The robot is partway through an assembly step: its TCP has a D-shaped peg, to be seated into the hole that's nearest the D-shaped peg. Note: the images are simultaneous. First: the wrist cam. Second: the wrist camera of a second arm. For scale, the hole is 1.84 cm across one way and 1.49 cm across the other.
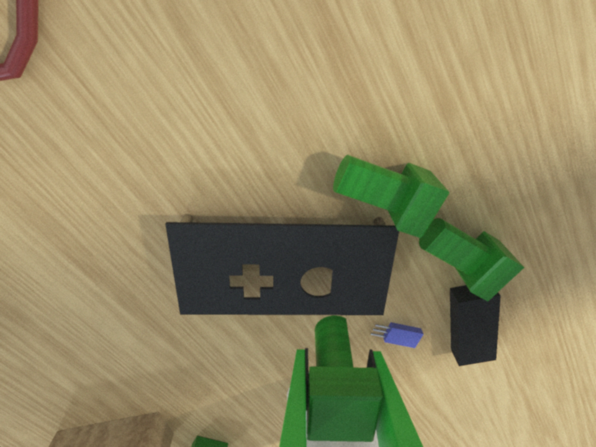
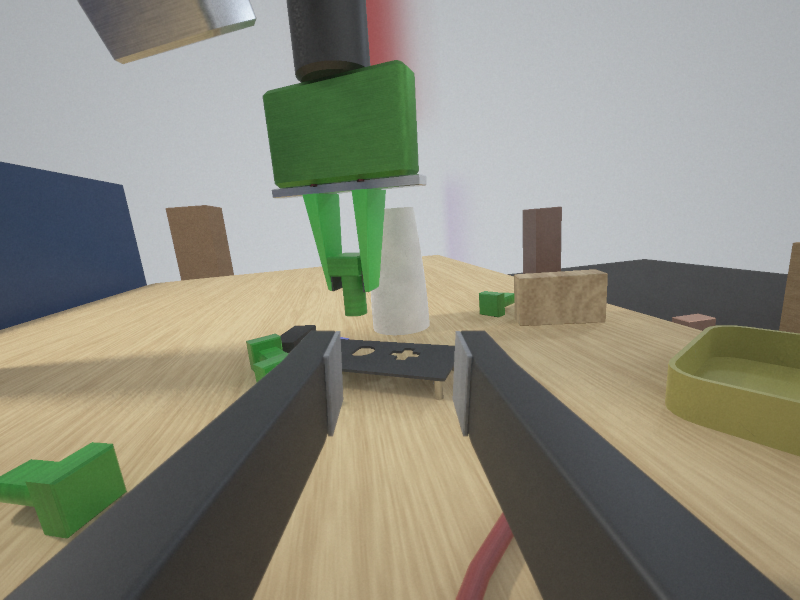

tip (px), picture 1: x=333, y=330
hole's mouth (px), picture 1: x=319, y=283
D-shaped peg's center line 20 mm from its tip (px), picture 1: x=337, y=368
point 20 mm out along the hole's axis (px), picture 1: x=323, y=312
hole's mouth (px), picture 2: x=361, y=350
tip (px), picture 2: x=355, y=313
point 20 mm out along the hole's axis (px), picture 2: x=358, y=323
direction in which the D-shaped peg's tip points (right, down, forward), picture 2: [0.06, 0.97, 0.24]
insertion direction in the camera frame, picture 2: [0.08, 0.97, 0.22]
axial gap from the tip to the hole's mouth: 25.7 mm
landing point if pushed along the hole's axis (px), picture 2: x=359, y=347
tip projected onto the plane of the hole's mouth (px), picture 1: x=328, y=290
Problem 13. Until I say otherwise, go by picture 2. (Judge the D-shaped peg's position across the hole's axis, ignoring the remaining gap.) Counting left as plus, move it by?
-1.3 mm
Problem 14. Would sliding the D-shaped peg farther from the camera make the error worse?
Yes
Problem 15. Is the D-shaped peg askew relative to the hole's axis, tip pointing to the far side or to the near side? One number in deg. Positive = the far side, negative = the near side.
+2
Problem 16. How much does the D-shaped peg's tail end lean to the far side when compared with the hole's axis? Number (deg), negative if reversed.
-2
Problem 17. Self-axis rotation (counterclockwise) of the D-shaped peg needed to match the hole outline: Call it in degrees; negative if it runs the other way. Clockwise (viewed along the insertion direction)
0
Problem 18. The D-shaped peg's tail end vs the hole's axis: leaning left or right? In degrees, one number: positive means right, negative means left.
+1
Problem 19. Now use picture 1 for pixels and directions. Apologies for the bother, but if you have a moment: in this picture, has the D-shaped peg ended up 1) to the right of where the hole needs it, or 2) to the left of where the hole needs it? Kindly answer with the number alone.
1
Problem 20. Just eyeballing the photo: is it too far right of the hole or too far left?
It's too far right.
